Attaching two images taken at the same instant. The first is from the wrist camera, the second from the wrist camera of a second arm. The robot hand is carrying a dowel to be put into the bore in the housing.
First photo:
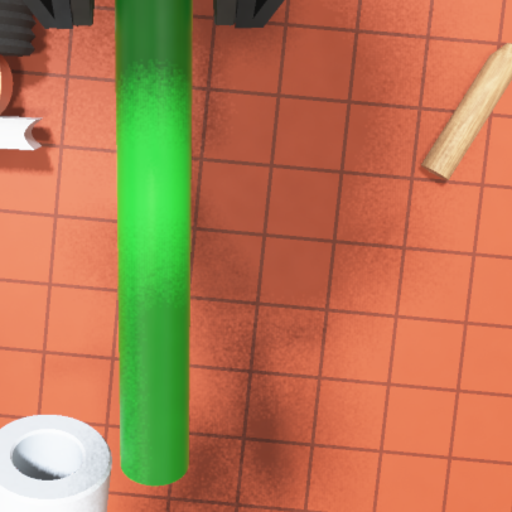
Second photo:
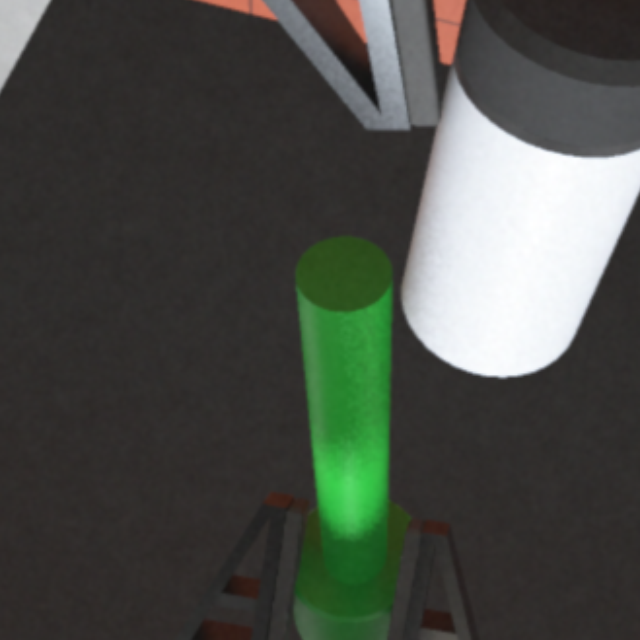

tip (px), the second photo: [344, 273]
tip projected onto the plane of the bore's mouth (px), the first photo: [154, 466]
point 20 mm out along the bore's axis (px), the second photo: [452, 416]
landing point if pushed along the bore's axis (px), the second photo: [344, 269]
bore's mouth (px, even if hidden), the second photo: [490, 302]
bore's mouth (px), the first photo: [47, 453]
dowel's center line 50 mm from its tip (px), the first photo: [153, 47]

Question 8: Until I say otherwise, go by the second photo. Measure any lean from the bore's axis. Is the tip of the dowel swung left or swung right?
It's swung left.

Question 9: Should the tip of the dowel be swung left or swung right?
It should be swung right.
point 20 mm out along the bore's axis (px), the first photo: [60, 303]
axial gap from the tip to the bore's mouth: 0.6 mm
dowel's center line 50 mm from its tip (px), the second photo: [353, 515]
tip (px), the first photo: [154, 462]

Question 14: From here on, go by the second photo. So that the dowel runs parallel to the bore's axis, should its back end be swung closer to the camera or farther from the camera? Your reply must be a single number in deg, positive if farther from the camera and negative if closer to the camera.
-2
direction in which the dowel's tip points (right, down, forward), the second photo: [0.13, -0.61, -0.78]

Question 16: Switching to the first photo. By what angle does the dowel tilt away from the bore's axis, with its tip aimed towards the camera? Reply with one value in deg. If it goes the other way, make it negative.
2

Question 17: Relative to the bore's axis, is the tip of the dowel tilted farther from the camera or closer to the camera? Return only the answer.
closer
